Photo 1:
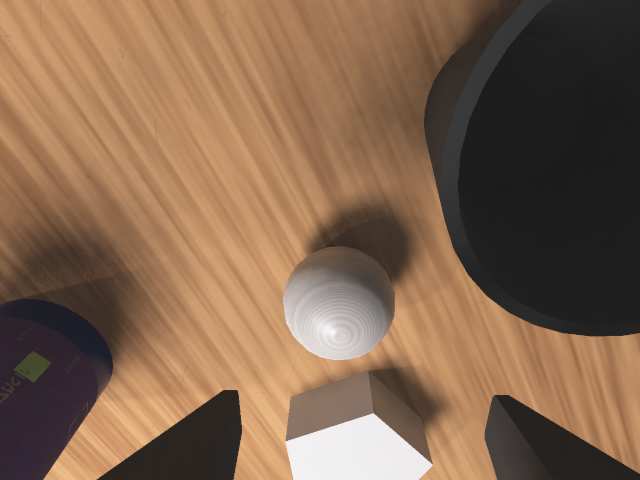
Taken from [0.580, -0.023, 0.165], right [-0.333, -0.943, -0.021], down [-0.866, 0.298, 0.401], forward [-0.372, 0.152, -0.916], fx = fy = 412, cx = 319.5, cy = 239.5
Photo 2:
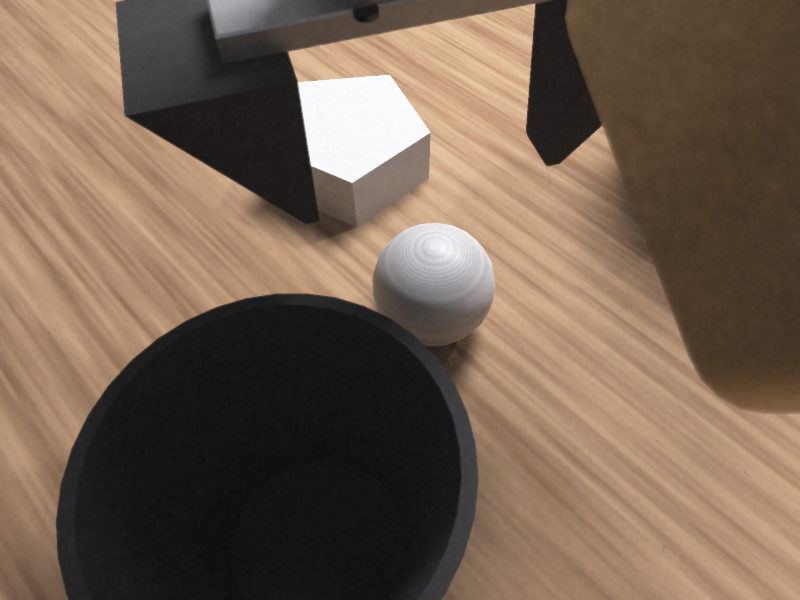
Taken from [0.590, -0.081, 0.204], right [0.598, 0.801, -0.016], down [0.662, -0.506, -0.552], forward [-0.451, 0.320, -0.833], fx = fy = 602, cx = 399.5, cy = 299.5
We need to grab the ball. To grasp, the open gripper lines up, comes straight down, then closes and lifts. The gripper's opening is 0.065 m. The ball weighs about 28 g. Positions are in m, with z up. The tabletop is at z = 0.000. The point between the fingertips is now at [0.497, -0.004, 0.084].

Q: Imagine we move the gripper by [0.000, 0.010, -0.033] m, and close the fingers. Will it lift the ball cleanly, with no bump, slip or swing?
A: No.
